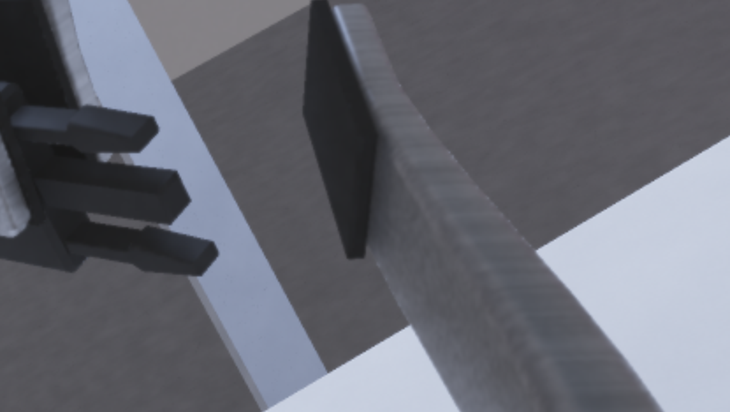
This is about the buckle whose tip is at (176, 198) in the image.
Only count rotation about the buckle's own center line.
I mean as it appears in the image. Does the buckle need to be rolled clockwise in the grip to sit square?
Yes

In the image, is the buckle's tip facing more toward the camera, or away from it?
Toward

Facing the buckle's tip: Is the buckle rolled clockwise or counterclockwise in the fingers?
Counterclockwise

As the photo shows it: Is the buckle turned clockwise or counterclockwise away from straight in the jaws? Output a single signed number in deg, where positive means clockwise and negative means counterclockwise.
-9

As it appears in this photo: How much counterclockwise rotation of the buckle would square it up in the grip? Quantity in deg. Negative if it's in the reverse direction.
-9
